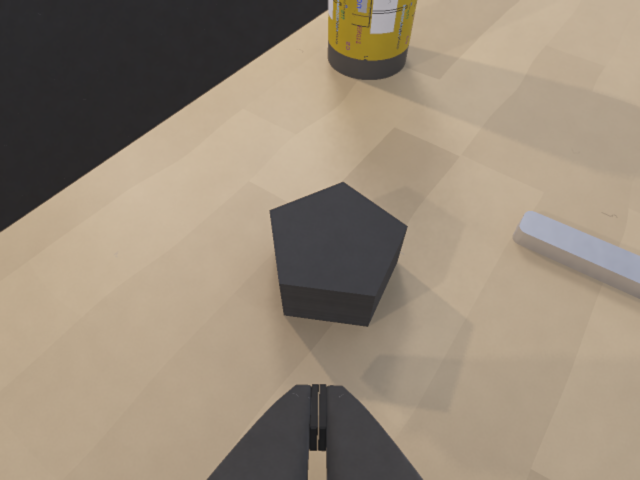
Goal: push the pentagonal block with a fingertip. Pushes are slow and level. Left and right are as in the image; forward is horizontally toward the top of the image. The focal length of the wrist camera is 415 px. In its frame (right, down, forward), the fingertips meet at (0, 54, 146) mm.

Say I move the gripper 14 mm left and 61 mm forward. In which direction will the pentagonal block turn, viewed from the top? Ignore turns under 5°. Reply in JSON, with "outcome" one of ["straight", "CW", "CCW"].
{"outcome": "CW"}
